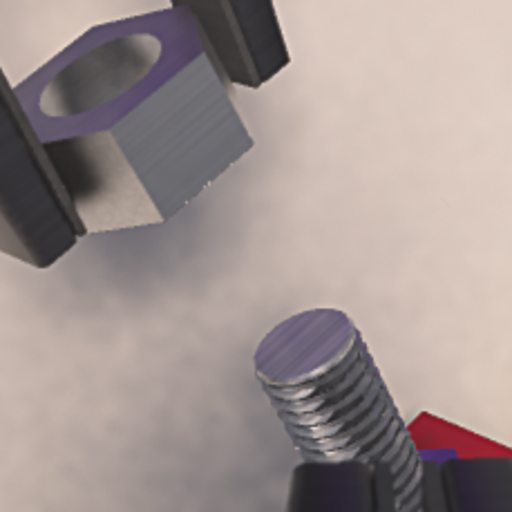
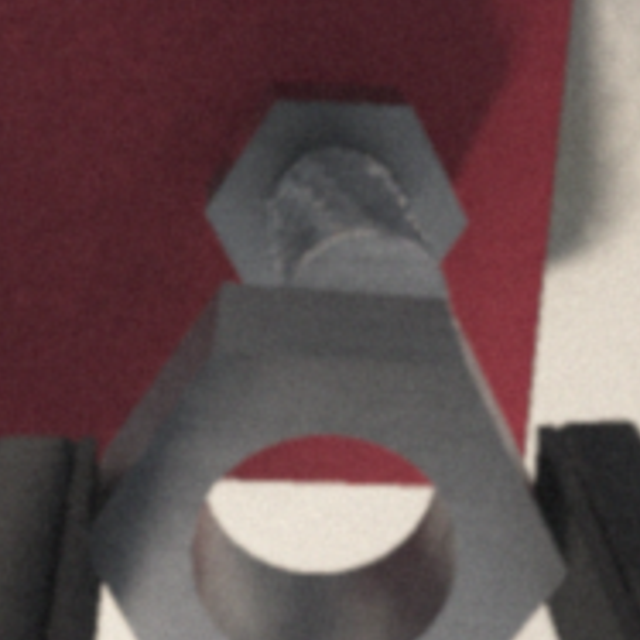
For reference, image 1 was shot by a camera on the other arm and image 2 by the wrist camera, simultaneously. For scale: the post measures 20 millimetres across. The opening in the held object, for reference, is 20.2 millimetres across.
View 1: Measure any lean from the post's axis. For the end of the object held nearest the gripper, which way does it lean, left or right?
left
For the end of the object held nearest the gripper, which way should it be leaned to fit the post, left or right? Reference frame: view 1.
right
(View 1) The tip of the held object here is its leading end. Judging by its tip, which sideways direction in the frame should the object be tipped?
Left
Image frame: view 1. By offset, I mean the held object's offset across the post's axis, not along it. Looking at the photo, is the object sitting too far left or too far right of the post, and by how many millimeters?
Too far left, 7.6 mm
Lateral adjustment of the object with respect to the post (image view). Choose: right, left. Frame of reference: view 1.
Right
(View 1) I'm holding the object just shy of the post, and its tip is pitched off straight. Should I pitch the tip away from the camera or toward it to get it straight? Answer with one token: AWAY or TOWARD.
TOWARD
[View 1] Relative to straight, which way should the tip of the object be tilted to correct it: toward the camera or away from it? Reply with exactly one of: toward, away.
toward
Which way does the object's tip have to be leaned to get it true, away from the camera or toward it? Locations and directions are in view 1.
Toward
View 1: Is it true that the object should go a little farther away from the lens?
Yes
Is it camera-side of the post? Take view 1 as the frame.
Yes.
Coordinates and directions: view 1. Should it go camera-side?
No.
